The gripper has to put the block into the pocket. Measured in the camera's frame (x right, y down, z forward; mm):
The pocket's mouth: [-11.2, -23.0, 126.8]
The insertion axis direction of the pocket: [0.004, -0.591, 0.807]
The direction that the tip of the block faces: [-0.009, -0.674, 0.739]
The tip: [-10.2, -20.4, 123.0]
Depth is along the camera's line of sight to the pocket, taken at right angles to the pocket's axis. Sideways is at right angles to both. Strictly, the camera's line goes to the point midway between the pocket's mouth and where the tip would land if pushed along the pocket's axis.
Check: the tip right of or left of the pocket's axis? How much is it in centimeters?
0.09 cm right

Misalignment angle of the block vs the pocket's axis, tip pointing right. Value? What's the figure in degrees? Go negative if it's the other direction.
-2

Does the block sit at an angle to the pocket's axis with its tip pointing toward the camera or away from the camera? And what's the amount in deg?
6 deg toward
